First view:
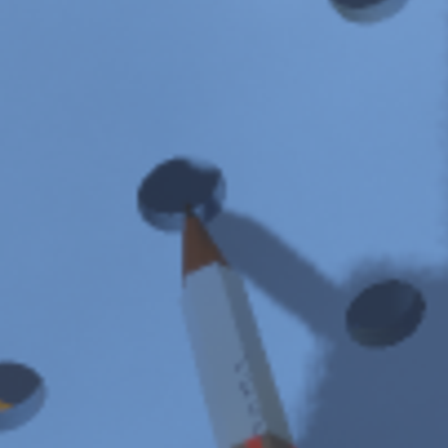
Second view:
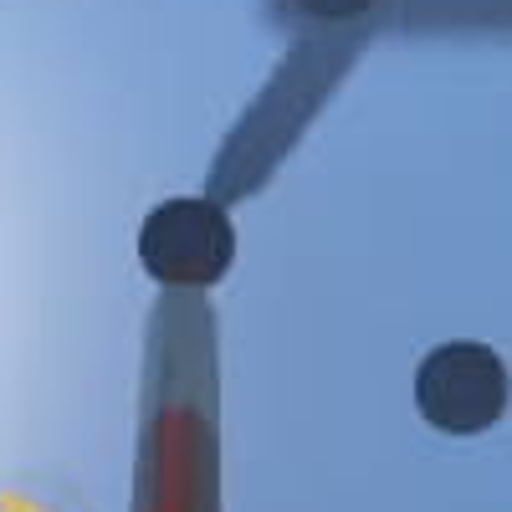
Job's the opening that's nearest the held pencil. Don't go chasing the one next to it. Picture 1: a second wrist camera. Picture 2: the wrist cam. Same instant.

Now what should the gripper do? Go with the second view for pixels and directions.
It's lined up and straight, so push it straight in.
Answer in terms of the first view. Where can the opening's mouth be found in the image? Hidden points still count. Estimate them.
[182, 195]
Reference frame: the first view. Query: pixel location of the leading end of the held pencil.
[186, 204]
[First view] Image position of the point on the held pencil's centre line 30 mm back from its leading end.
[233, 370]
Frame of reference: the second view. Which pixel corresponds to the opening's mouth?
[186, 244]
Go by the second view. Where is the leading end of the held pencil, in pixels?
[183, 251]
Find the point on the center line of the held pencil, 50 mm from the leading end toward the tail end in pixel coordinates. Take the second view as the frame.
[176, 483]
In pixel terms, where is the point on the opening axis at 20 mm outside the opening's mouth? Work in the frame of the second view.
[183, 319]
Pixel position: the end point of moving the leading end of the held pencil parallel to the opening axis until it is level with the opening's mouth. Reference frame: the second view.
[184, 243]
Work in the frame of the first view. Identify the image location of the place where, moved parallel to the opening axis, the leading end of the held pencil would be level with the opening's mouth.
[183, 193]
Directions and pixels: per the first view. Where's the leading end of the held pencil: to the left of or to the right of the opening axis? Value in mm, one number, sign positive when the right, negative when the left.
0.2
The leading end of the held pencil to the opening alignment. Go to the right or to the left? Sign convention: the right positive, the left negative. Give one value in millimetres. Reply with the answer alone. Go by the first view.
-0.2
